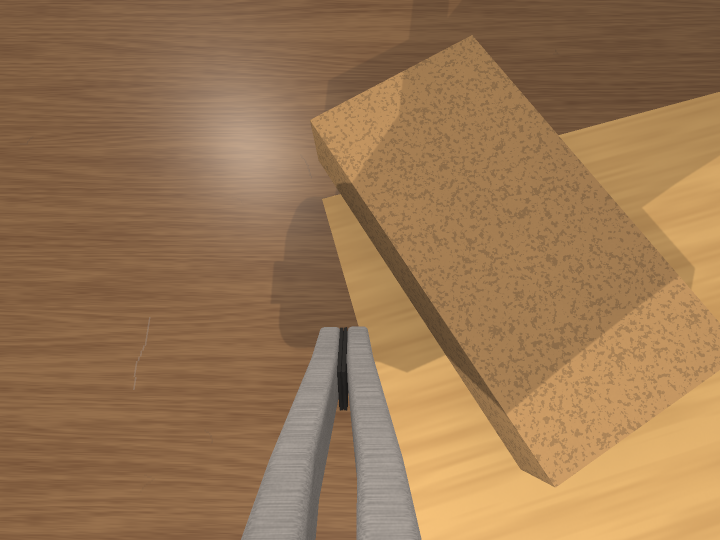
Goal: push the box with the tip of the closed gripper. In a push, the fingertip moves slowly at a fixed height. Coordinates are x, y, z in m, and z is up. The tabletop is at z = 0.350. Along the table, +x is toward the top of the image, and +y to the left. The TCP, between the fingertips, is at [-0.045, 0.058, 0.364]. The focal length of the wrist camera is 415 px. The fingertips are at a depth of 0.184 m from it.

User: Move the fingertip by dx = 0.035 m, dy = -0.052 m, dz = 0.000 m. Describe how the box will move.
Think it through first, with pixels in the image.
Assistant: The push goes from [344, 345] to [456, 269].
In the image, it goes mostly right.
The center of mass is at [494, 239].
The push's line passes through the center of mass.
Pushing right, through the center of mass, slides it with almost no turn.
Answer: It slides along with almost no turn.
